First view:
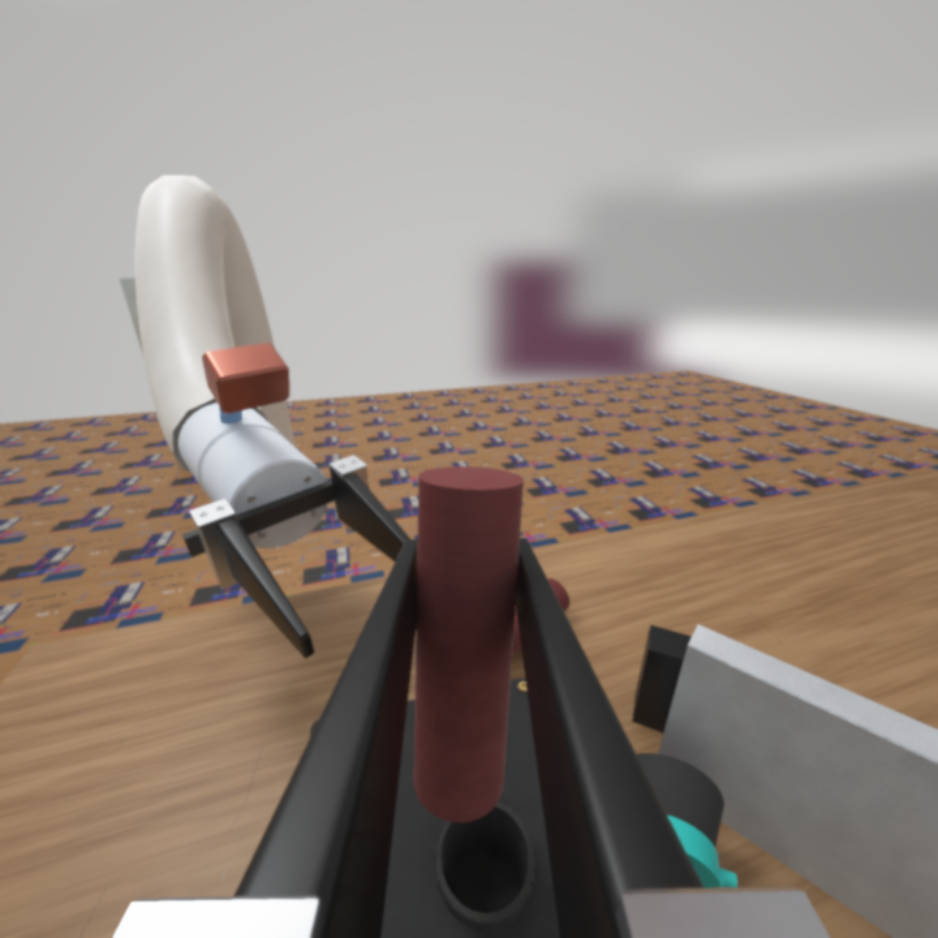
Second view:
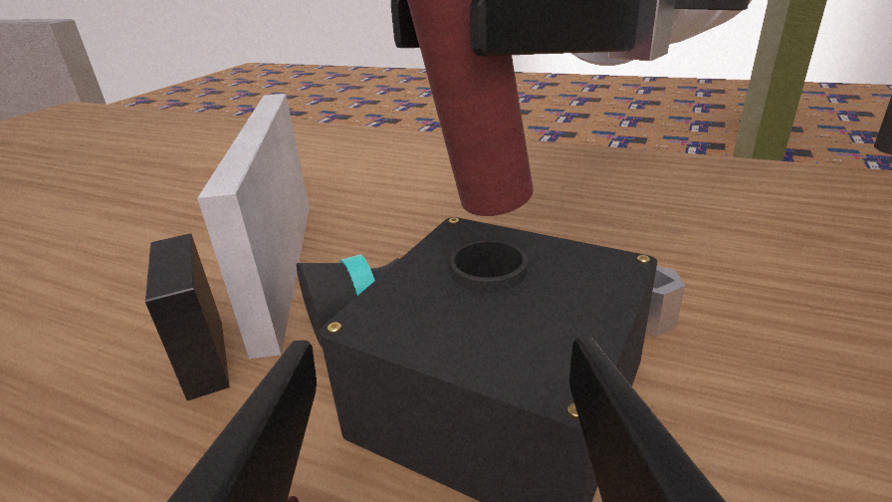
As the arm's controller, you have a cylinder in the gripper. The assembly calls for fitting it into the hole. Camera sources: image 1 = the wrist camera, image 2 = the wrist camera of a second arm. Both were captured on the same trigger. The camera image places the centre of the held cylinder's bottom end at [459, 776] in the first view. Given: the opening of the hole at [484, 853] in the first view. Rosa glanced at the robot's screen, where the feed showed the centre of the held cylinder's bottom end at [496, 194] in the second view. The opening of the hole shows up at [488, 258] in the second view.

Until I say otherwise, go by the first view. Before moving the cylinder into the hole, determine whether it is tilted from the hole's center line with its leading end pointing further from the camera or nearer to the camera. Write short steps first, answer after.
Leading end at [459, 776]
50 mm back along its center line: [465, 625]
If it were straight, that would be at [455, 653]
The difference has a component of 31.8 px further from the camera
At about 2.93 px/mm, that's 31.8 / 2.93 = 10.9 mm
Its upper end leans asin(10.9 / 50) = 13° that way, so its leading end points nearer to the camera
Answer: Nearer
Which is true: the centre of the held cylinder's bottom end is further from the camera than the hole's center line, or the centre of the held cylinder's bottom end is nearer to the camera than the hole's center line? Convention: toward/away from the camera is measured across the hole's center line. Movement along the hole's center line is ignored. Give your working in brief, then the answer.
The first view: leading end at [459, 776], hole at [484, 853]
The second view: leading end at [496, 194], hole at [488, 258]
Let g be the gap along the axis, d the offset away from the first view's camera, and s the offset to the right in the first view
s ≈ -7.8 mm
In the first view it looks 16.7 mm out along the axis: 0.4 g + 0.91 d + 0.05 s = 16.7
In the second view it looks 23.6 mm out along the axis: 0.85 g - 0.41 d + 0.32 s = 23.6
Solving: g = 32.8 mm, d = 4.4 mm
Answer: Further
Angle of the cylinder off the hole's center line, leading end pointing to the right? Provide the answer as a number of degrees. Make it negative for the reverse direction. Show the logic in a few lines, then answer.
Leading end at [459, 776]
50 mm back along its center line: [465, 625]
If it were straight, that would be at [455, 653]
The difference has a component of 8.4 px to the right
At about 3.78 px/mm, that's 8.4 / 3.78 = 2.2 mm
Its upper end leans asin(2.2 / 50) = 3° that way, so its leading end points to the left
Answer: -3
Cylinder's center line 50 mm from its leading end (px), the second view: [468, 61]
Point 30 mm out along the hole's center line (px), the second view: [486, 192]
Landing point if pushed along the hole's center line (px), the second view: [497, 269]
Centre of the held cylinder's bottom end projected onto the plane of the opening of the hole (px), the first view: [460, 837]
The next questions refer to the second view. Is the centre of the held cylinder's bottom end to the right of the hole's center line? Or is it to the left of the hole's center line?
Right
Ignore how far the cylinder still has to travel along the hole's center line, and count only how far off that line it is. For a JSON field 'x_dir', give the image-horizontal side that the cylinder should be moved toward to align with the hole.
left
